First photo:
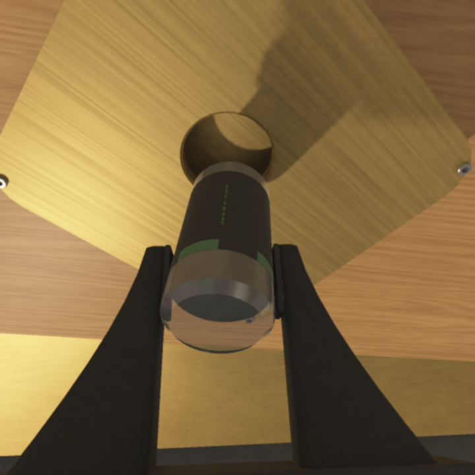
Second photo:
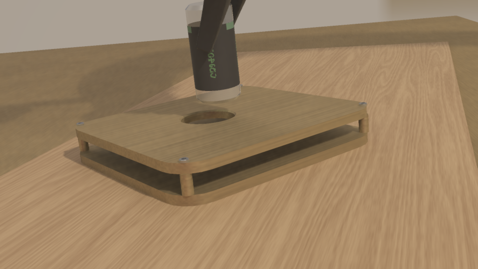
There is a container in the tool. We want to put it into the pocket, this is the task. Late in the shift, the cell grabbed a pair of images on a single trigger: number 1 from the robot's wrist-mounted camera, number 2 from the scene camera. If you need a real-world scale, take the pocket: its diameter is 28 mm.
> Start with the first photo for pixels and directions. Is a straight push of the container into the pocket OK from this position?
Not yet. Swing the container's rear end 3.2° right, pivoting on its leading end. Shift the container 0.0067 m closer to the camera. Then guide it straight in.
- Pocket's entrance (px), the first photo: x=227, y=159
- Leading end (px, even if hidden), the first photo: x=231, y=193
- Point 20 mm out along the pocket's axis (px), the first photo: x=227, y=193
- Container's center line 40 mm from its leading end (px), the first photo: x=220, y=293
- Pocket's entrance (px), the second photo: x=207, y=116
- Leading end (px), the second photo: x=219, y=98
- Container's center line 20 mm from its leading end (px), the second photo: x=214, y=60
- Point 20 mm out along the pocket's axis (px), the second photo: x=203, y=78
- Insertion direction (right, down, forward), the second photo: [0.09, 0.96, 0.27]
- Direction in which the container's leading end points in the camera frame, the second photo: [0.10, 0.94, 0.32]
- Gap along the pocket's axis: 0.0089 m
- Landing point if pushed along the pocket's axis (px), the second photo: x=220, y=115
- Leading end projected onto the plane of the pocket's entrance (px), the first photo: x=231, y=178
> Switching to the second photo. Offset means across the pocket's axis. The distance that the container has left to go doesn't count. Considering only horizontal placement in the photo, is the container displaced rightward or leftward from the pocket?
It's displaced rightward.
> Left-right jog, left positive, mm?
6.8 mm
